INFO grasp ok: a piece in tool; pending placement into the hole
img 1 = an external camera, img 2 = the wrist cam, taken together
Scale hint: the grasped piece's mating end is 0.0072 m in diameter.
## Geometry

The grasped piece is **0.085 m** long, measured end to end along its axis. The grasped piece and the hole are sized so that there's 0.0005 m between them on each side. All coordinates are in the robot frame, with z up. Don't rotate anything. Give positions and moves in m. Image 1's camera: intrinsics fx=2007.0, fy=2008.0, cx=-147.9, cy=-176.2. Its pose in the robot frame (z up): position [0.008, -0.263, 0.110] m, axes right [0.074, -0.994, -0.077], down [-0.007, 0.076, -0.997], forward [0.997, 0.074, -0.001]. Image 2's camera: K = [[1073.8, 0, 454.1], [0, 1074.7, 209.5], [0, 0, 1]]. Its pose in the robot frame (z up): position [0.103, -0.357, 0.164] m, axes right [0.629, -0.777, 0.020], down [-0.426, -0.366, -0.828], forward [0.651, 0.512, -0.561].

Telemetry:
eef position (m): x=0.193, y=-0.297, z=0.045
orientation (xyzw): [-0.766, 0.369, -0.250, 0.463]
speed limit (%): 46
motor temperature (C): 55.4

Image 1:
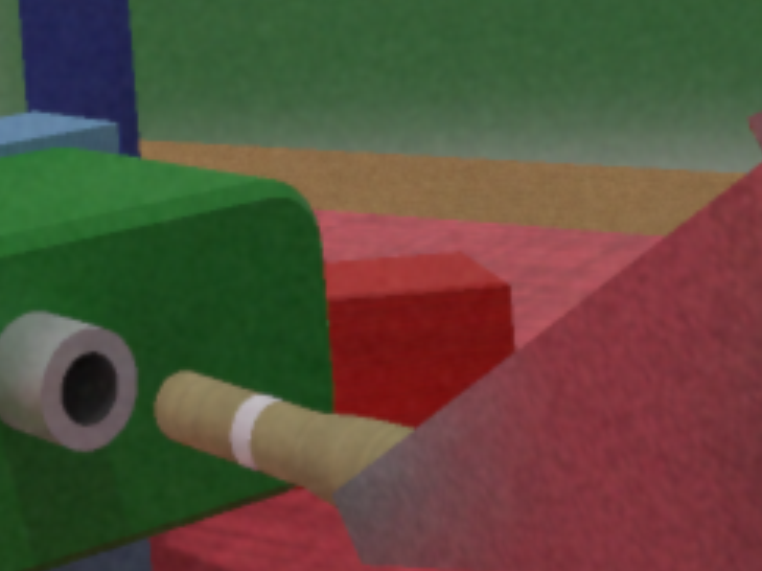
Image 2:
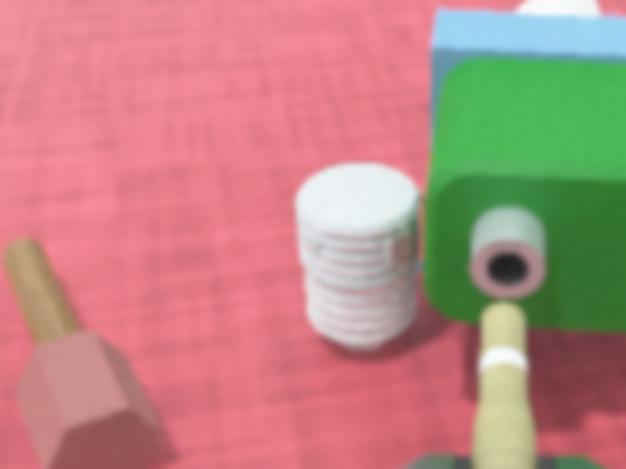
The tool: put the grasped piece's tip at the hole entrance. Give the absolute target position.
x=0.207, y=-0.288, z=0.043
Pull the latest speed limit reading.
46%
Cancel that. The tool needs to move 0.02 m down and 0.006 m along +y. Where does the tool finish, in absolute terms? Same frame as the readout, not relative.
x=0.193, y=-0.291, z=0.025
